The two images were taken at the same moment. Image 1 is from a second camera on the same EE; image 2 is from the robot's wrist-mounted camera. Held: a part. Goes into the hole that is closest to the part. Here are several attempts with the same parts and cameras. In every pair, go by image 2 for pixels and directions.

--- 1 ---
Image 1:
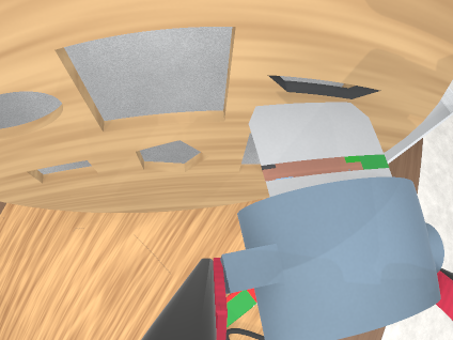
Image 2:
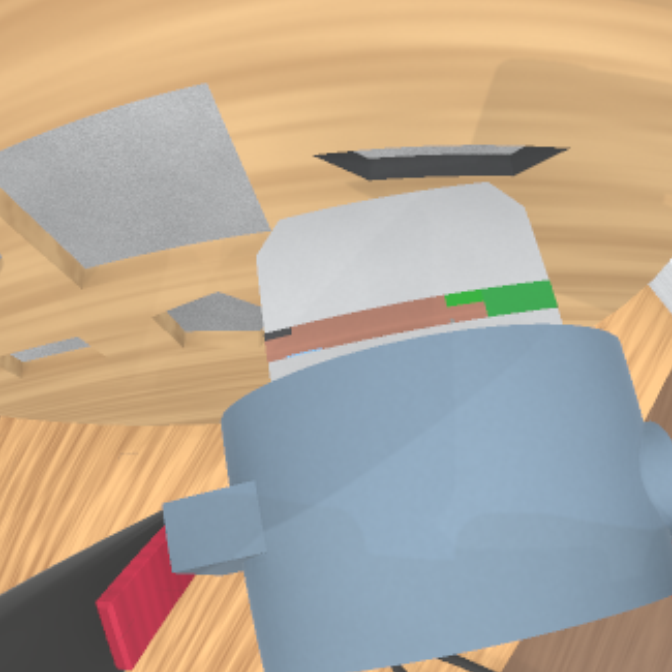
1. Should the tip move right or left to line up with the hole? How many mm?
right, 8.8 mm
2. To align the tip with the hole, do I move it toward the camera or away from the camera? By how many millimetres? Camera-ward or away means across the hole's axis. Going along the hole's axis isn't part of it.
toward, 0.5 mm
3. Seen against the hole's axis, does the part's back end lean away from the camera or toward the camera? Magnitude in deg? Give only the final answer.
0°

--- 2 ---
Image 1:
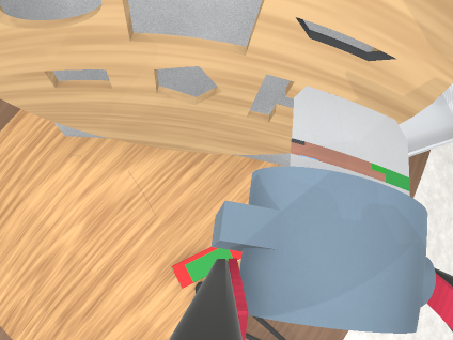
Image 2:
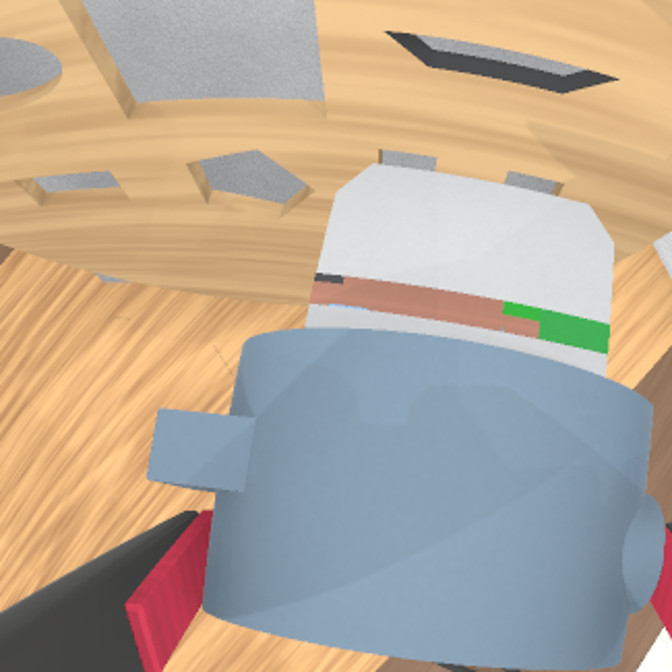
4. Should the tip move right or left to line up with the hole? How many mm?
0.0 mm
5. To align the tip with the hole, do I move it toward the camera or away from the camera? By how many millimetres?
0.0 mm
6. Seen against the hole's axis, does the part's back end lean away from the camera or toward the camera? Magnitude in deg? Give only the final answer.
0°

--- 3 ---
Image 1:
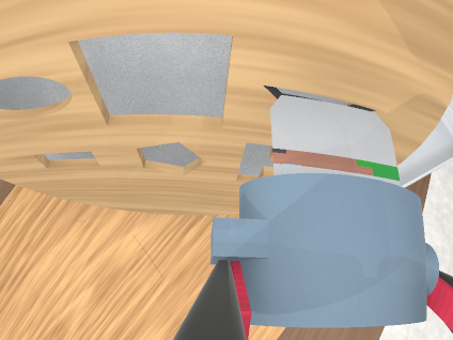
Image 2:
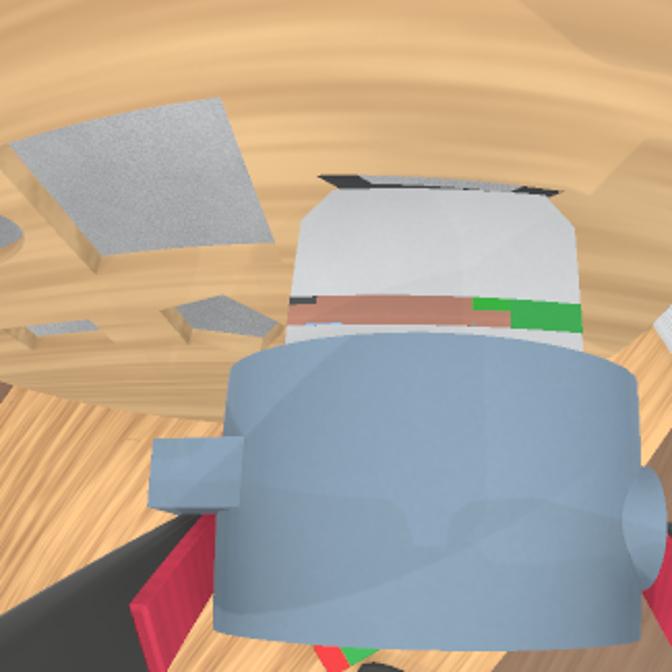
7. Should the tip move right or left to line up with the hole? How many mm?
left, 0.1 mm
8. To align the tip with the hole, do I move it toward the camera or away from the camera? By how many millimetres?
away, 4.9 mm
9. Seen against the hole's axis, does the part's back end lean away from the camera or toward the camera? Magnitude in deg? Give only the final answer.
away, 3°
